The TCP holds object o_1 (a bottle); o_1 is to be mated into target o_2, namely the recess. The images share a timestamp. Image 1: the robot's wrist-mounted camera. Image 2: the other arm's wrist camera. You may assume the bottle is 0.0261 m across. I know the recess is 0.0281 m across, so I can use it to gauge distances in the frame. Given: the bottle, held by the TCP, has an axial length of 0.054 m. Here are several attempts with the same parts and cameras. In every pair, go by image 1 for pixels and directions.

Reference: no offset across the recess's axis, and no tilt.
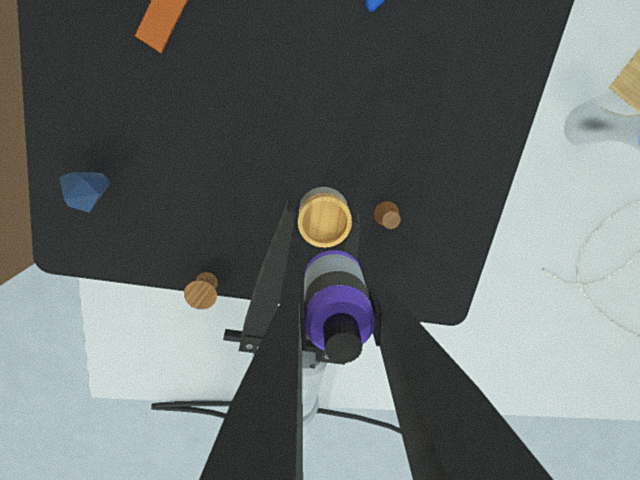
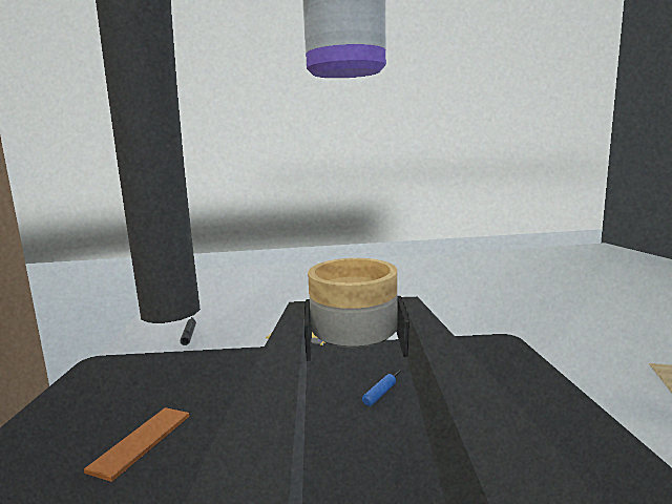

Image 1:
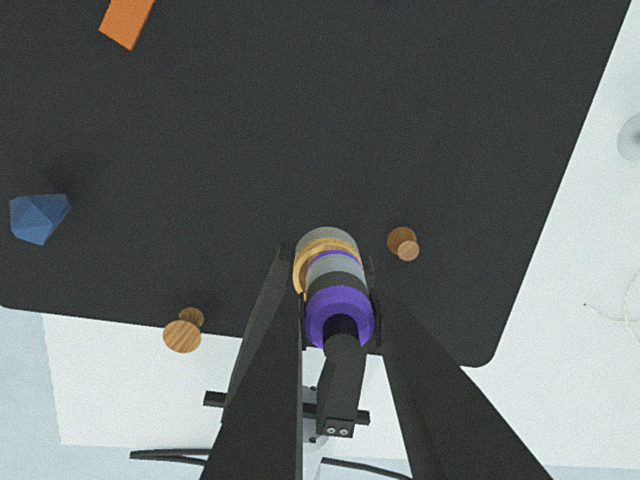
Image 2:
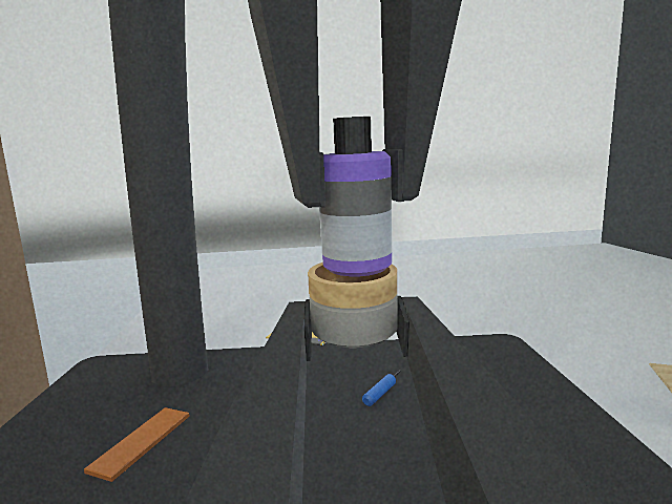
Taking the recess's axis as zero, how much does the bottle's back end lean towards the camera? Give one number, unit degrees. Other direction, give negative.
0
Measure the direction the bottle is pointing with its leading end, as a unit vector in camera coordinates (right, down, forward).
[-0.01, -0.40, 0.92]

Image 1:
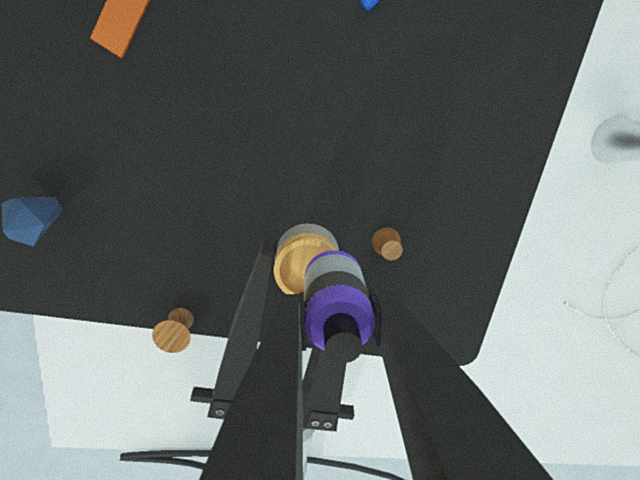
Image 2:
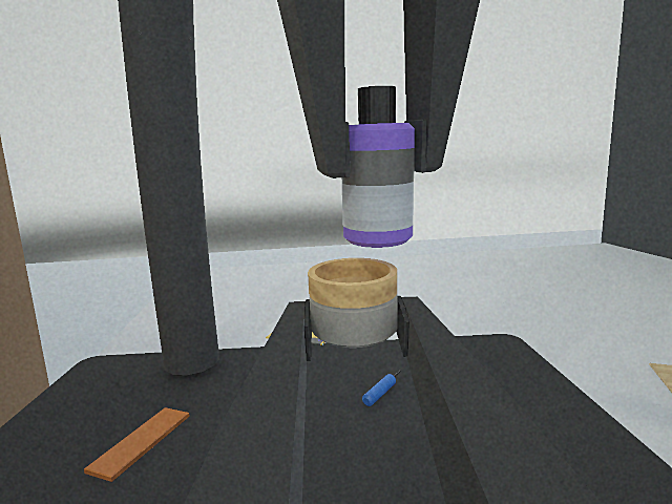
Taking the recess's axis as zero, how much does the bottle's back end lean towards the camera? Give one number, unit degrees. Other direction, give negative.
-1
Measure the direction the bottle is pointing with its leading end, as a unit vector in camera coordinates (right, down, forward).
[-0.04, -0.39, 0.92]

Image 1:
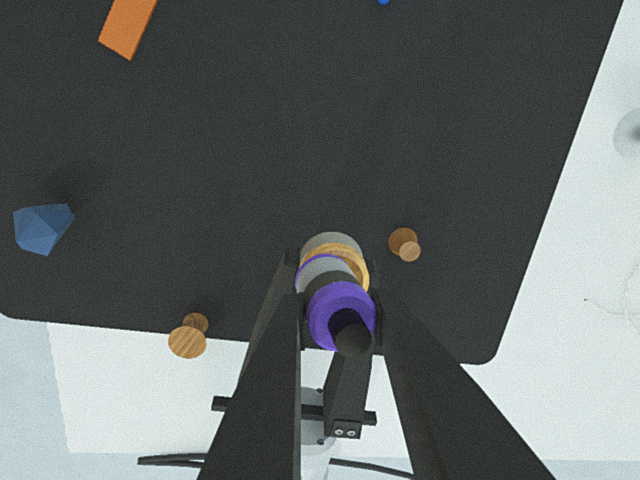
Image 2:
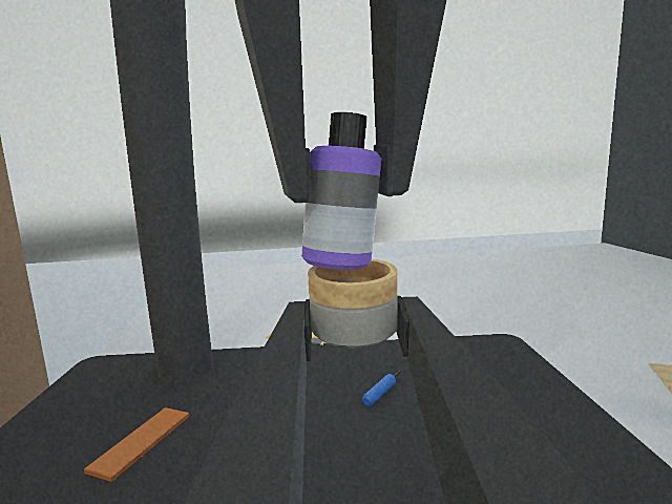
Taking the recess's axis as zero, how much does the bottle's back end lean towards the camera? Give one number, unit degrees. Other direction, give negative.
4
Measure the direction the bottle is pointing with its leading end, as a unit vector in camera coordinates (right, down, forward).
[-0.19, -0.30, 0.93]

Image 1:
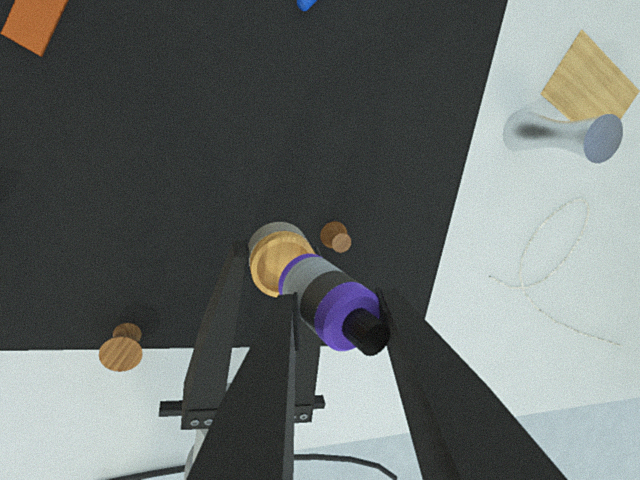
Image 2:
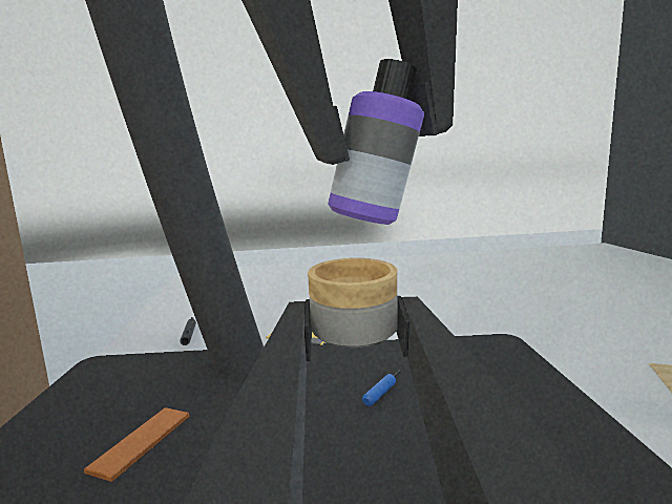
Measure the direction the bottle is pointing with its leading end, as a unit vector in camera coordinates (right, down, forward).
[-0.51, -0.32, 0.80]
